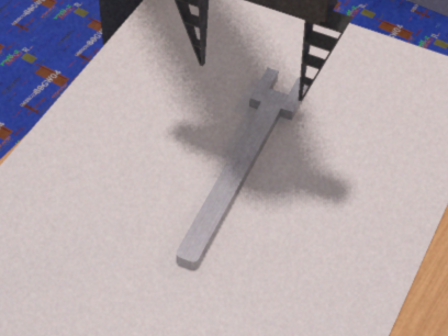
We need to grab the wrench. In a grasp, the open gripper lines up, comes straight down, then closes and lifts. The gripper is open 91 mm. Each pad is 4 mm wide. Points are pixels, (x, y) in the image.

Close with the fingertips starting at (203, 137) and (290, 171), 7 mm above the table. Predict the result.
It's held firmly, and lifts cleanly.
